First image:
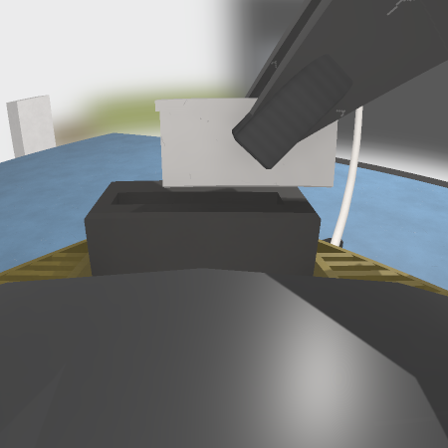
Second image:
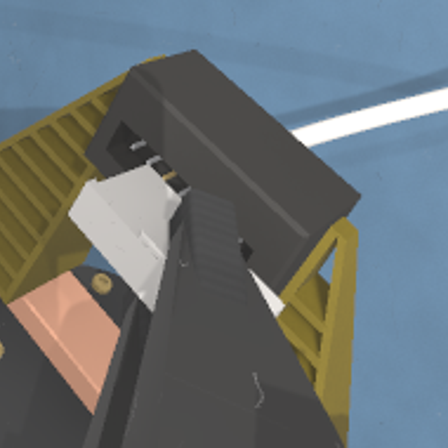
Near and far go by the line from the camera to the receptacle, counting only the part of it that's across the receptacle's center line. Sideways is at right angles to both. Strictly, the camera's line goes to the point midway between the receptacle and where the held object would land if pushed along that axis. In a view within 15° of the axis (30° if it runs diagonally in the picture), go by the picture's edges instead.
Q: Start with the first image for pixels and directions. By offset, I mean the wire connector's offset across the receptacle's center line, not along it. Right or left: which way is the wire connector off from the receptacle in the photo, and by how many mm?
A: Right, 9.8 mm
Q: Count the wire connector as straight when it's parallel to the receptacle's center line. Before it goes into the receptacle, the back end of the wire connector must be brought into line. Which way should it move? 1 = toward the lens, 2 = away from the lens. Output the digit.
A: 1
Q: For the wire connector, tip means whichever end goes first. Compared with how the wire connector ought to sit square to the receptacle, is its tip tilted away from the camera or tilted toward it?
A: Toward it
